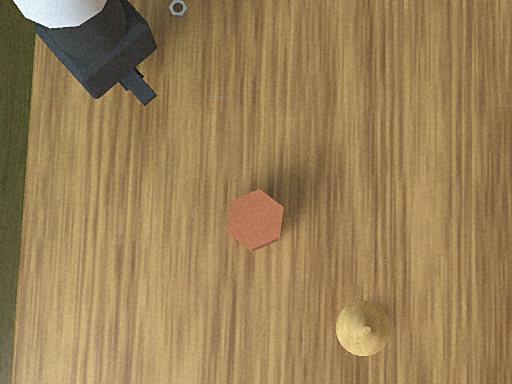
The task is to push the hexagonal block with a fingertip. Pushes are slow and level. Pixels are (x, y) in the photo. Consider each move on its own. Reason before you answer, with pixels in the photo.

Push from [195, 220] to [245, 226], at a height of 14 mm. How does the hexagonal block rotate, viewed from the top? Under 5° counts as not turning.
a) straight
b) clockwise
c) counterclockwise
Center of mass: [255, 221]
Looking along the push, its line passes 5 mm right of the center of mass.
Pushing on the right turns it counterclockwise.
Answer: c

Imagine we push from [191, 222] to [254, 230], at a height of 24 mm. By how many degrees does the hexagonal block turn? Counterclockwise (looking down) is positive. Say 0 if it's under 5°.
Center of mass: [255, 221]
Looking along the push, its line passes 7 mm right of the center of mass.
Pushing on the right turns it counterclockwise.
Answer: 47

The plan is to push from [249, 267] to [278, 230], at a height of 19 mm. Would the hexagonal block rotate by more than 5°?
Center of mass: [255, 221]
Looking along the push, its line passes 18 mm right of the center of mass.
Pushing on the right turns it counterclockwise.
Answer: Yes.
